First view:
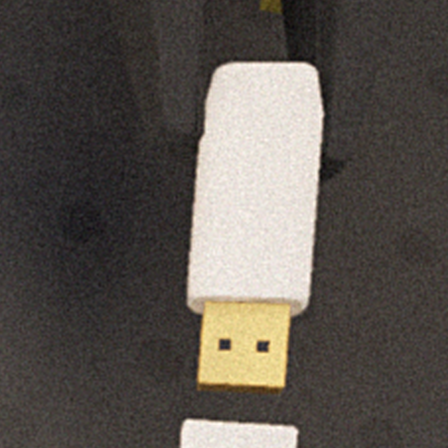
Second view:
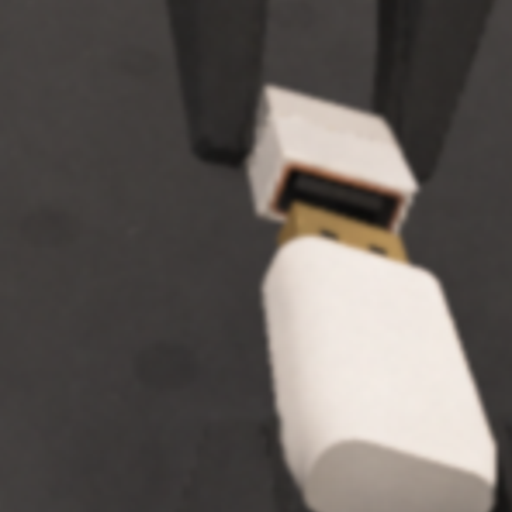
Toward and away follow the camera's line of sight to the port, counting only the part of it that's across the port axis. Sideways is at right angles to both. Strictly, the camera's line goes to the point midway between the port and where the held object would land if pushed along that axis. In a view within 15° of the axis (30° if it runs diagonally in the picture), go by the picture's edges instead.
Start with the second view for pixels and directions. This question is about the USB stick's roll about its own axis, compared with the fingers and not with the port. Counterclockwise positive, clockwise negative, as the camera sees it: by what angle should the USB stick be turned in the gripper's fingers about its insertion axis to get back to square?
18.1°

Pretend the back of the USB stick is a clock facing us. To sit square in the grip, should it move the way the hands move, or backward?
It should move backward, 18.1°.

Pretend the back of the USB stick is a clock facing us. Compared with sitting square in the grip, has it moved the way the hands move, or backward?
It has moved the way the hands move, 18.1°.

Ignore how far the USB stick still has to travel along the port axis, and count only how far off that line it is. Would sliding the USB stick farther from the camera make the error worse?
Yes

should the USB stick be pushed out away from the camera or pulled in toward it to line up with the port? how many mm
pulled in toward the camera, 1 mm

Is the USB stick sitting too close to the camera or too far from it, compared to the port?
Too far

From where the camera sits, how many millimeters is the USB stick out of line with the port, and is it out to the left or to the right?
1 mm, to the left

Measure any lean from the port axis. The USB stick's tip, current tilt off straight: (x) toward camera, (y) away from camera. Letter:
x

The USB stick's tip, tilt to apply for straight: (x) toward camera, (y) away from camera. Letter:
y

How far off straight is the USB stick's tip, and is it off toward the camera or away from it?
2.6°, toward the camera

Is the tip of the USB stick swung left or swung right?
It's swung right.
